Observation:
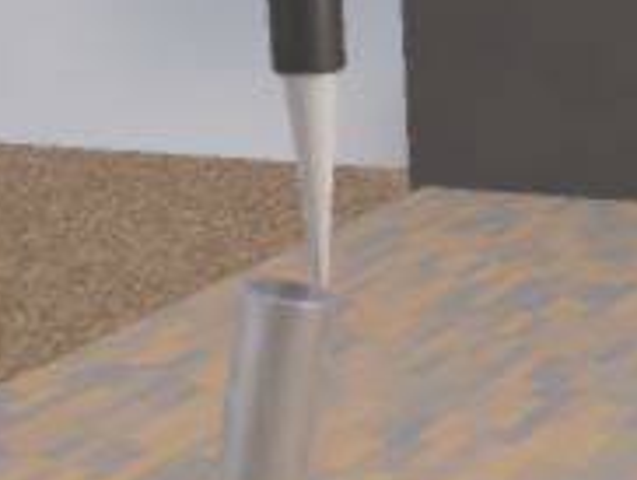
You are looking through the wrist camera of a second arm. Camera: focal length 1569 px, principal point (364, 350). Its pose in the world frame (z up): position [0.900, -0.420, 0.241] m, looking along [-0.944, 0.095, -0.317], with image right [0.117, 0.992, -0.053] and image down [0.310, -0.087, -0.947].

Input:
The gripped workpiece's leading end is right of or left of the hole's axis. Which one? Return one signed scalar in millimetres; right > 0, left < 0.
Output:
7.1

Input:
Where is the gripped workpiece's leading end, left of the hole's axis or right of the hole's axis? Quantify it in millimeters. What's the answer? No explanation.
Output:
Right, 7.1 mm

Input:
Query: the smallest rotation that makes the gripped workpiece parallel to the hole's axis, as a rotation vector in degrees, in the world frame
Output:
[-12, 1, 0]

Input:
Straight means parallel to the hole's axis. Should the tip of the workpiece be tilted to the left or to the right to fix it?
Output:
The tip should be tilted to the left.

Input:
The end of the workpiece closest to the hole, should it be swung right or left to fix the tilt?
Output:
It should be swung left.

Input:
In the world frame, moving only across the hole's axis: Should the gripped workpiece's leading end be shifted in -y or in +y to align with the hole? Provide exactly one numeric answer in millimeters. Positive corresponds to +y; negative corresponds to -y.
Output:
-7.7

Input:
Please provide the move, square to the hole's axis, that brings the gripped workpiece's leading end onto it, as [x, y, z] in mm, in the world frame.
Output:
[5.7, -7.7, 1.8]

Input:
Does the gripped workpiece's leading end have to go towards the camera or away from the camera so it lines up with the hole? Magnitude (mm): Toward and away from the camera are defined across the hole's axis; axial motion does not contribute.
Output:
Hard to tell from this view: somewhere between 14.0 mm towards and 0.0 mm. A closer look or another angle would help.

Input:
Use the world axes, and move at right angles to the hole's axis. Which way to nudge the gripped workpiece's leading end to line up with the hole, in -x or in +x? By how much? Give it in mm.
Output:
Hard to tell from this view: probably between 1.0 mm -x and 11.0 mm +x. I'd look again from closer, or from another side.

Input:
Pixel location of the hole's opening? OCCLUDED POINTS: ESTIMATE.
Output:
(288, 290)

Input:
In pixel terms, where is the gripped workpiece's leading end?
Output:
(322, 286)

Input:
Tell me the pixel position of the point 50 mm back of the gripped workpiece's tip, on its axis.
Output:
(308, 54)

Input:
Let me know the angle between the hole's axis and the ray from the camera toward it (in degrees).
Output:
76 degrees

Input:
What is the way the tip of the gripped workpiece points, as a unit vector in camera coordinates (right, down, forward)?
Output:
[0.05, 0.96, 0.28]

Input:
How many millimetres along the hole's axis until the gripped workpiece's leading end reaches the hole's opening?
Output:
0.4 mm

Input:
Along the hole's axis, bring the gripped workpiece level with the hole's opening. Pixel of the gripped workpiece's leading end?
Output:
(321, 287)
